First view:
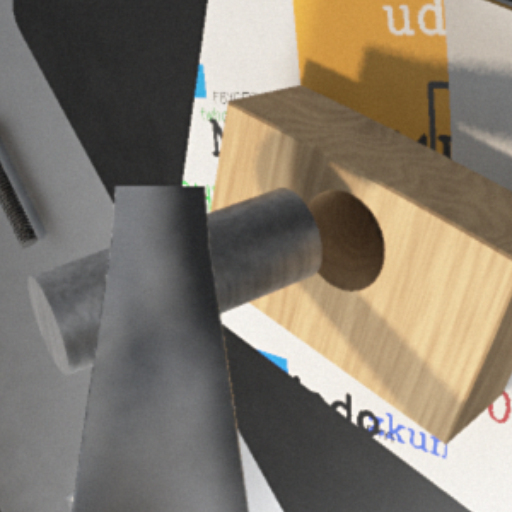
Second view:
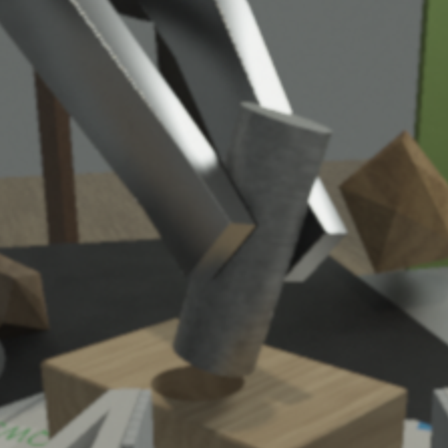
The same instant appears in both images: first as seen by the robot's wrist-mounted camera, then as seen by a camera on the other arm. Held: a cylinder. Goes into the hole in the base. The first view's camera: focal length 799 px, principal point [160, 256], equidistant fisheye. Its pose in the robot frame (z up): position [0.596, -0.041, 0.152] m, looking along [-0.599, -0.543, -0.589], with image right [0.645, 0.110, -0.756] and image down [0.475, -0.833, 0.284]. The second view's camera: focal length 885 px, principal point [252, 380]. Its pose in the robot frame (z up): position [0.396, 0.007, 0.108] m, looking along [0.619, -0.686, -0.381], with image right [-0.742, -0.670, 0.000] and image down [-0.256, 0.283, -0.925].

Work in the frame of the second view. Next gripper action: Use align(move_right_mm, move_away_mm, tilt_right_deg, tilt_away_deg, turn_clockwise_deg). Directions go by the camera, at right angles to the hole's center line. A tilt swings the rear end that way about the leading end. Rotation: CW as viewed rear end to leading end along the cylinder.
align(-3.6, 5.2, -17, 1, 0)
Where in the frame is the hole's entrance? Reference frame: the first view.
[341, 241]
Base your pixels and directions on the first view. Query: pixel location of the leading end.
[294, 232]
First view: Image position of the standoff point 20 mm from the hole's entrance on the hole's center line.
[274, 271]
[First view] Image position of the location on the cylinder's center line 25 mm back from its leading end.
[180, 275]
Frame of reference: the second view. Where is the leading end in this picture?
[213, 356]
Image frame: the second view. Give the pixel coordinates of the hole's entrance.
[197, 382]
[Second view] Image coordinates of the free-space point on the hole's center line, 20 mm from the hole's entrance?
[195, 294]
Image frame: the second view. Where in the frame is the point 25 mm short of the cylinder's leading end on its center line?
[247, 245]
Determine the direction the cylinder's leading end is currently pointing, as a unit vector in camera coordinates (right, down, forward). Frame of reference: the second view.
[-0.29, 0.88, 0.37]
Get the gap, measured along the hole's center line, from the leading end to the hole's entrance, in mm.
7.9 mm
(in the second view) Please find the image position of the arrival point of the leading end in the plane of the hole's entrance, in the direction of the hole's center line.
[214, 391]
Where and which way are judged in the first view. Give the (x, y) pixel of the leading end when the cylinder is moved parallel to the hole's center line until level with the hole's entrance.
[319, 222]
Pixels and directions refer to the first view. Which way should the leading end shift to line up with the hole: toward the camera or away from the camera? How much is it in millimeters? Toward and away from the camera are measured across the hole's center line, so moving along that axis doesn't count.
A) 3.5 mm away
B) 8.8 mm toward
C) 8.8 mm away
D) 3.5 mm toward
D
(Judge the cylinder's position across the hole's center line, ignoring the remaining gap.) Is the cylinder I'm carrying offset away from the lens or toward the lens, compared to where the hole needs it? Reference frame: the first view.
It's offset away from the lens.
